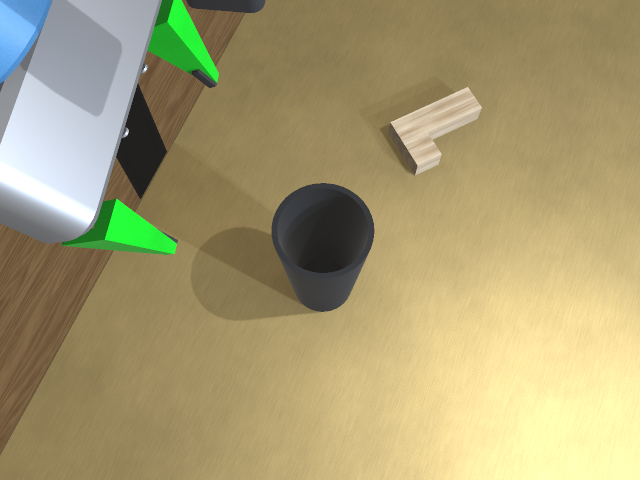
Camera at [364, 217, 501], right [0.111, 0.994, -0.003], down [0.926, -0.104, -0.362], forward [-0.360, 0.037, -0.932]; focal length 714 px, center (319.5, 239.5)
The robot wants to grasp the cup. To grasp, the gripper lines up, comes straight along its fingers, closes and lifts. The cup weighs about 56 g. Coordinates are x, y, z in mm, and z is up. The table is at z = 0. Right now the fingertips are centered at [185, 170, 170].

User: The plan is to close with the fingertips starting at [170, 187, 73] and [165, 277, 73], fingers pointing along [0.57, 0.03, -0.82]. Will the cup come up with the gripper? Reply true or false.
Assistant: false
